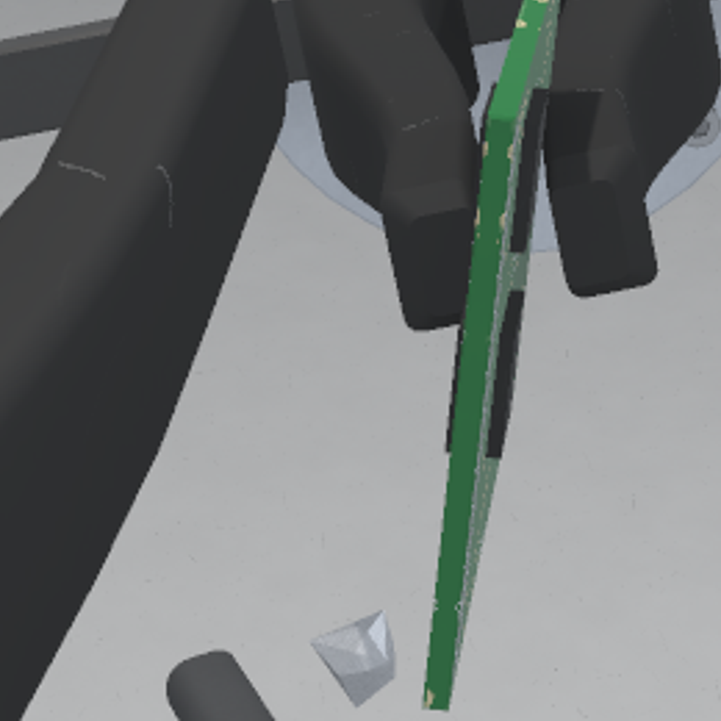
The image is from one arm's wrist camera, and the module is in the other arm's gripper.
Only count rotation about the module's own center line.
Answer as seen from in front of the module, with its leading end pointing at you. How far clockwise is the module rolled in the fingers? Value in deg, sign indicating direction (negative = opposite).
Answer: +17.3
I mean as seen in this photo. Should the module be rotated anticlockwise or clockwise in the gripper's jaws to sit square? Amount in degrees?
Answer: 17.3° anticlockwise
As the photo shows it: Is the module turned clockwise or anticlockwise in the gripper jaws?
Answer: clockwise
